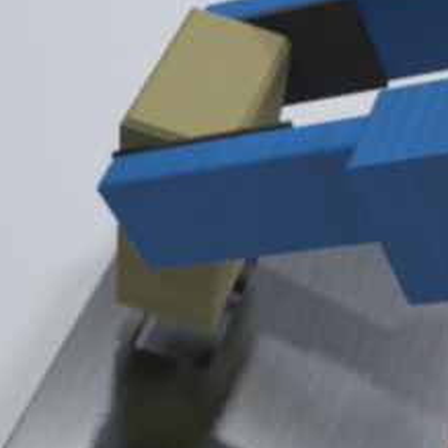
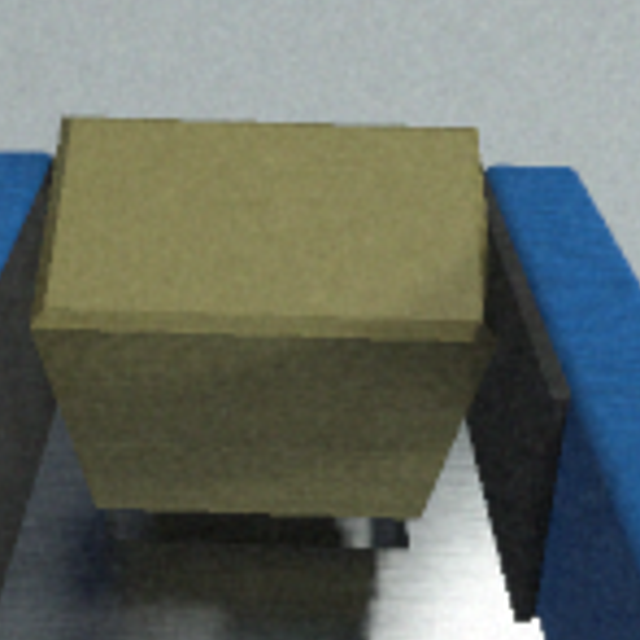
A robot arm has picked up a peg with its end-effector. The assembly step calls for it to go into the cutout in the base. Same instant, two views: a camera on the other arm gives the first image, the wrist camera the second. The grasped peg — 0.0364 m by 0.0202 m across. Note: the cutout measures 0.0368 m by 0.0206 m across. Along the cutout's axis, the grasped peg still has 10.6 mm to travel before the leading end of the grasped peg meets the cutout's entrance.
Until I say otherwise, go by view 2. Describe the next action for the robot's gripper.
It's lined up and straight, so guide it straight in.
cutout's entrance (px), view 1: (190, 294)
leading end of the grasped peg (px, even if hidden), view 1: (193, 261)
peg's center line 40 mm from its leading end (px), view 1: (207, 115)
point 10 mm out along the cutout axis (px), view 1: (193, 263)
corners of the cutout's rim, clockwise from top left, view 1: (175, 225), (260, 253), (207, 370), (114, 339)
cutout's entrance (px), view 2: (258, 459)
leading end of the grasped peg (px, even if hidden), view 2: (260, 429)
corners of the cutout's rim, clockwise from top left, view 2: (120, 376), (401, 387), (408, 550), (103, 538)
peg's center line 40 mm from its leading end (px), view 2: (264, 268)
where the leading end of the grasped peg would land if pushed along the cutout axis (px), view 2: (258, 460)
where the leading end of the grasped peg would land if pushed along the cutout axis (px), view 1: (190, 294)
